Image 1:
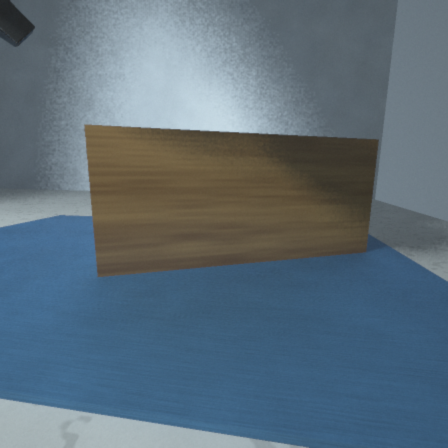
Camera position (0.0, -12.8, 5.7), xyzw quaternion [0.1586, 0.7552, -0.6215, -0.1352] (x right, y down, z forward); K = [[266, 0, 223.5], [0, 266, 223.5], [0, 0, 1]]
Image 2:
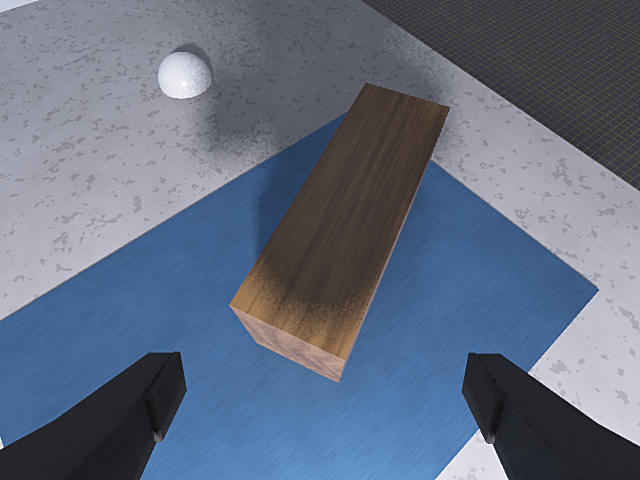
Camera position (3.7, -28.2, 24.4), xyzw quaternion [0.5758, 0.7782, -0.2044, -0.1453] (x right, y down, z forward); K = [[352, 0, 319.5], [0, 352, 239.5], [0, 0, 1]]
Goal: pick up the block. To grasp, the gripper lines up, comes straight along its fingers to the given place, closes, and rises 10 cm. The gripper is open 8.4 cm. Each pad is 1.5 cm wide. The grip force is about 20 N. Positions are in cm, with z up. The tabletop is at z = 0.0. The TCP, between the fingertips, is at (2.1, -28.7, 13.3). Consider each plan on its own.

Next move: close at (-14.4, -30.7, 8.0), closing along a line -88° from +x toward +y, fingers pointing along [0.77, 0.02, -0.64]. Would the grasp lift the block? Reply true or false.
false

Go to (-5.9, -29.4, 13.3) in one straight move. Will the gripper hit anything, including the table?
No.

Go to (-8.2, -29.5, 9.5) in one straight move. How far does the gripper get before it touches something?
All the way

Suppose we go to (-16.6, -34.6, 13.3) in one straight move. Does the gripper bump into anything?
No.
